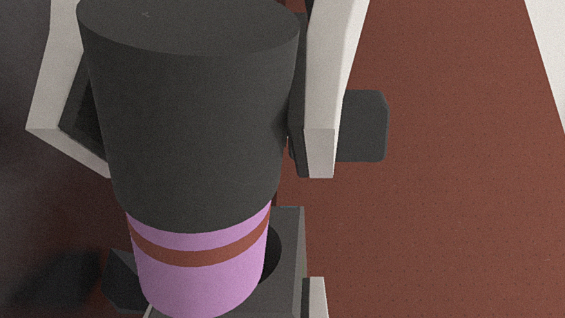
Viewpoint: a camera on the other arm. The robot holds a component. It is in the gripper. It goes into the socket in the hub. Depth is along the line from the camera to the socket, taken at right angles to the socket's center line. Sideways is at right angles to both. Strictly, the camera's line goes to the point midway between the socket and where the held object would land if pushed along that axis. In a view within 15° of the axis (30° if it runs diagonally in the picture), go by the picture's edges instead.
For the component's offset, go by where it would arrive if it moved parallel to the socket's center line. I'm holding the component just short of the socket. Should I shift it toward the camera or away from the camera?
I should shift it away from the camera.

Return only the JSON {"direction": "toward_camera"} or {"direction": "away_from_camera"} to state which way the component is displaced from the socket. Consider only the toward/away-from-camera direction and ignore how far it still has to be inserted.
{"direction": "toward_camera"}

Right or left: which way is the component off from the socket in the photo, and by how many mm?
Left, 7.6 mm

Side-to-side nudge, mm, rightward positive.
7.6 mm

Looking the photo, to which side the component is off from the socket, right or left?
Left

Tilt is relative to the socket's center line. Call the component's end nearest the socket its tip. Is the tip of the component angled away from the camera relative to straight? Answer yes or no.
yes

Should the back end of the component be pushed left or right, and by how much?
Left, 9°

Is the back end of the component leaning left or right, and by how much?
Right, 9°
